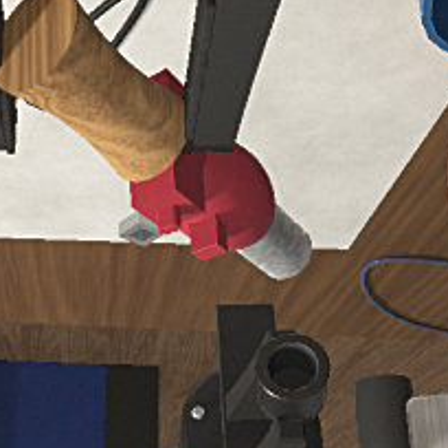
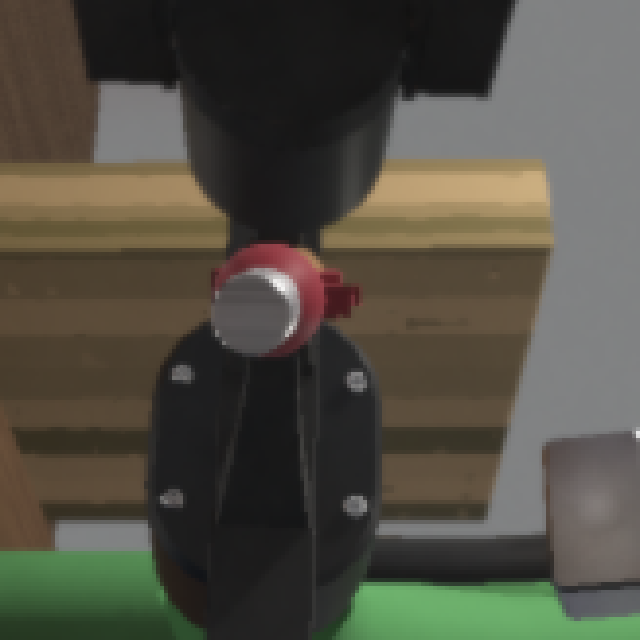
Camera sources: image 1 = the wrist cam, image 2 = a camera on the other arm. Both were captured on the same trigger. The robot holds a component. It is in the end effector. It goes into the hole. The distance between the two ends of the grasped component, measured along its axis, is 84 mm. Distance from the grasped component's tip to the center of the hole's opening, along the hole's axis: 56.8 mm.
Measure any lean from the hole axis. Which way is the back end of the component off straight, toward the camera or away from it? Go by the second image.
Away from the camera, by 25°.

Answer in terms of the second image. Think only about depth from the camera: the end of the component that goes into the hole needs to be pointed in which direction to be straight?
Away from the camera

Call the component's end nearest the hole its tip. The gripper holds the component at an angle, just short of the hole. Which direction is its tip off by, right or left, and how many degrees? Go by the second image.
Left, 5 degrees

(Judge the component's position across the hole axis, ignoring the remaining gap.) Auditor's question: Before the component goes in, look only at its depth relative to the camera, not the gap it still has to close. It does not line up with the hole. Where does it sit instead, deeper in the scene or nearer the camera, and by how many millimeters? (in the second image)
Deeper in the scene, 1.6 mm

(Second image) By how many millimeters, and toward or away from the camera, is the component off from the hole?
1.6 mm away from the camera.

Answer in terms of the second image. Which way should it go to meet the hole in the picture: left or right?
Right

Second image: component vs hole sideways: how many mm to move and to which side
4.1 mm, right

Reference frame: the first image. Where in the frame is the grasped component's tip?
(286, 253)

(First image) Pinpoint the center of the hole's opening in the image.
(292, 366)

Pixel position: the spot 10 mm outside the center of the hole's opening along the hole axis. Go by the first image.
(292, 352)

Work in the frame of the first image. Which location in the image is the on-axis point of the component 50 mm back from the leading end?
(165, 150)

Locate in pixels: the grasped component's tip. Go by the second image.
(251, 314)

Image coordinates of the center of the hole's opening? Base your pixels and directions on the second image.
(286, 143)

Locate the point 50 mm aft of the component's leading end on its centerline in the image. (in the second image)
(276, 293)

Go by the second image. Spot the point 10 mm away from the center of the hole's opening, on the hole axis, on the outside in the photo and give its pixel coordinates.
(284, 185)

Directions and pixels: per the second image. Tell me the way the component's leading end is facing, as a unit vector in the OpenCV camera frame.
[-0.07, 0.19, -0.98]

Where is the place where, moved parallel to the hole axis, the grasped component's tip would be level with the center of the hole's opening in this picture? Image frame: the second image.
(247, 129)

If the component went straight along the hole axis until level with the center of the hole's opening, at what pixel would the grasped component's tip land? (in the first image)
(285, 353)
